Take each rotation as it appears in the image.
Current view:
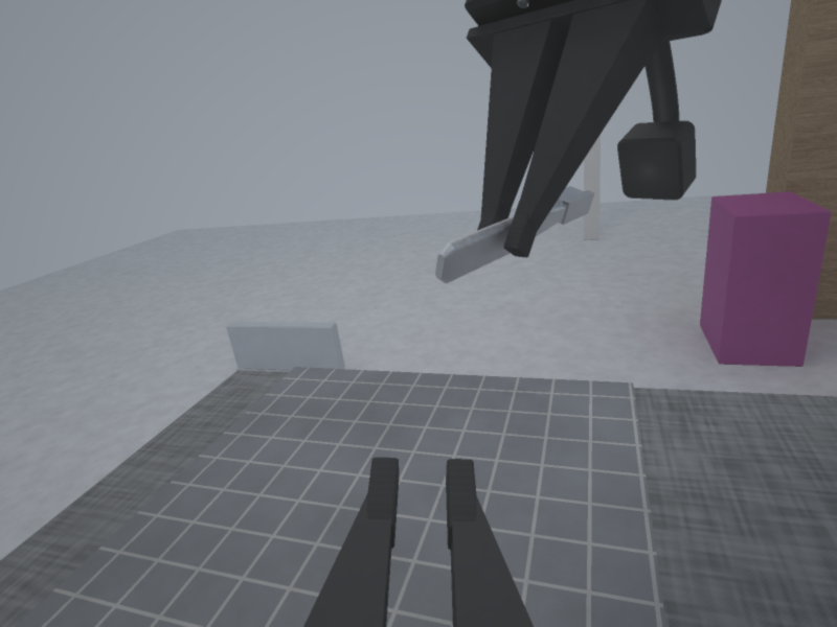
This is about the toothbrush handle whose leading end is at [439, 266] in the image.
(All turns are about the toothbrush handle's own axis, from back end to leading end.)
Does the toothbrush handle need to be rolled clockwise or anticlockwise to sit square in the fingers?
anticlockwise
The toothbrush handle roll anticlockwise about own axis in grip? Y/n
no
